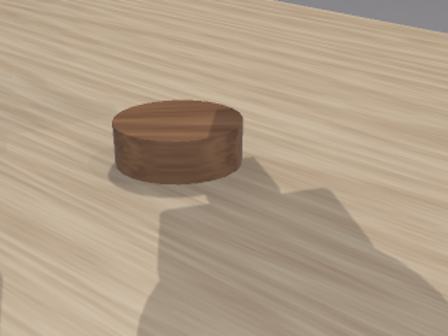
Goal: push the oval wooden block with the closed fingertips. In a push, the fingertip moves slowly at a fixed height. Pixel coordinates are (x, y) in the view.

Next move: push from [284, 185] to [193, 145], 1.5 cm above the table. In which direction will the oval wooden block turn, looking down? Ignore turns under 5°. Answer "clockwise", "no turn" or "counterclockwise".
no turn
